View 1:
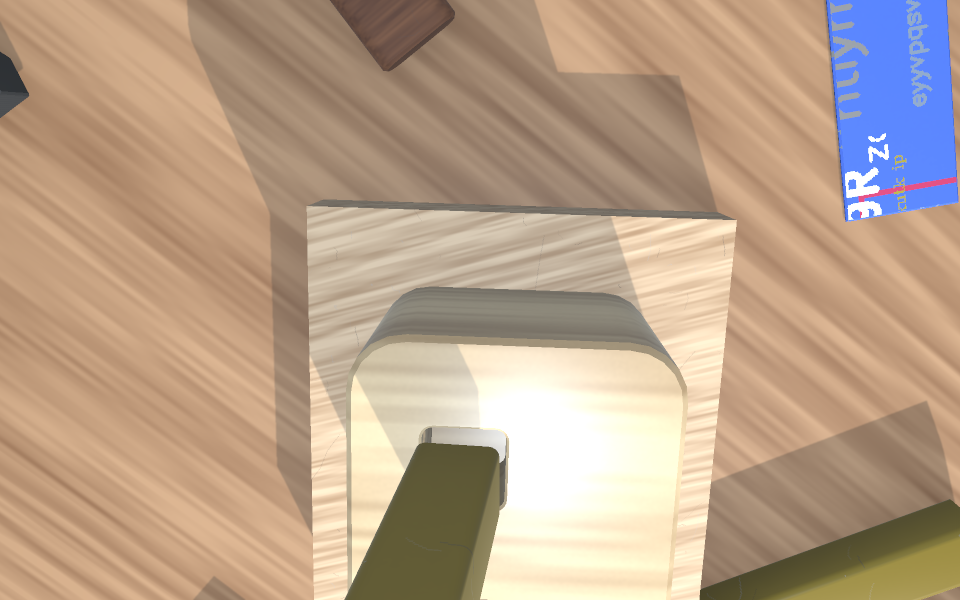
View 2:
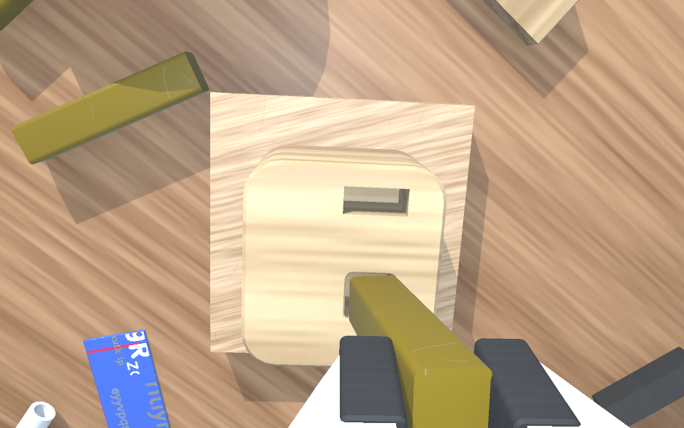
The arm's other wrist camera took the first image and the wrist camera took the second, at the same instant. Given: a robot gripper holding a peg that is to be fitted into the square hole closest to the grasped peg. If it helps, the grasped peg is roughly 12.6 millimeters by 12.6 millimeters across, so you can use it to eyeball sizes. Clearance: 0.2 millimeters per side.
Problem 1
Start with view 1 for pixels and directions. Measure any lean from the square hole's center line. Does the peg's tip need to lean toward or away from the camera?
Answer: It needs to lean away from the camera.

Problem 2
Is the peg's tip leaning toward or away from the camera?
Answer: It's leaning toward the camera.

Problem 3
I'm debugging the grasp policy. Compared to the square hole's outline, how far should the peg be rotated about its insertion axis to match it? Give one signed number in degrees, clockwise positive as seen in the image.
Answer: 1.7°

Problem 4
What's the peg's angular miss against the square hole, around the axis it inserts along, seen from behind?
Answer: 1.7 degrees counterclockwise

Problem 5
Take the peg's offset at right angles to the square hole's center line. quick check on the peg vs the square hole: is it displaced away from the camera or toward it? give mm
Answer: away from the camera, 0.7 mm

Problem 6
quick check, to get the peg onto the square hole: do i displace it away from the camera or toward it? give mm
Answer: toward the camera, 0.7 mm

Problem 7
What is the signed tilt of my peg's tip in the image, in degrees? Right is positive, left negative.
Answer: 5.6°

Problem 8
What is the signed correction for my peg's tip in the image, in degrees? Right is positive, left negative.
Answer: -5.6°

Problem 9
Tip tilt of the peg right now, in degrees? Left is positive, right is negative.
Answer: -5.6°
